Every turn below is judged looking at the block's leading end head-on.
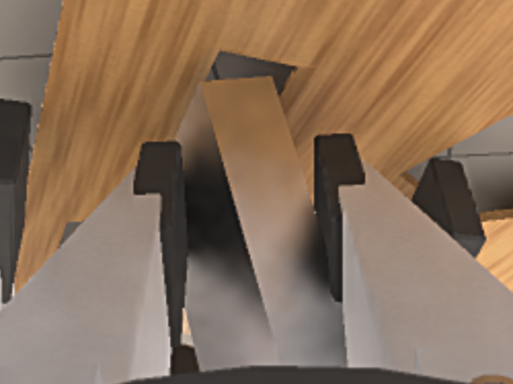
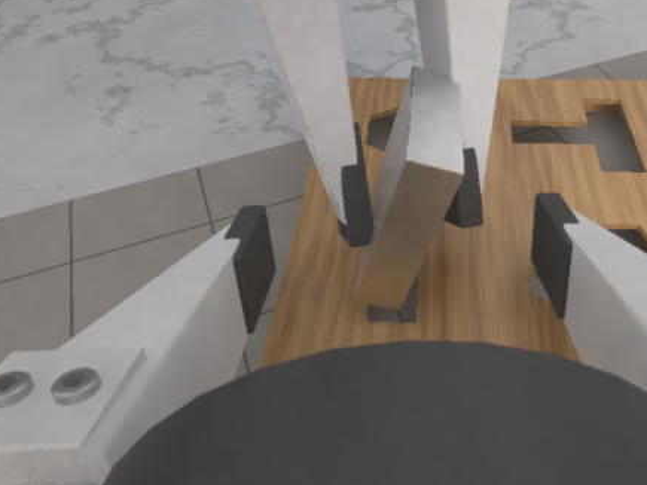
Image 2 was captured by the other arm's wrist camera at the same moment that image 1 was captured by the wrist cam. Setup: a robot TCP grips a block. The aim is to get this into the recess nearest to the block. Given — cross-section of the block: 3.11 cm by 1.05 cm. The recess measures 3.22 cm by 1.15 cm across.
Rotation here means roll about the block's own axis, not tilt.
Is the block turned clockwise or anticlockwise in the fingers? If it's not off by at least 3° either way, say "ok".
Anticlockwise
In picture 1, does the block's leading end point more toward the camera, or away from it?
Away
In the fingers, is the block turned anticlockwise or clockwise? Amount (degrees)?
Anticlockwise, 18°
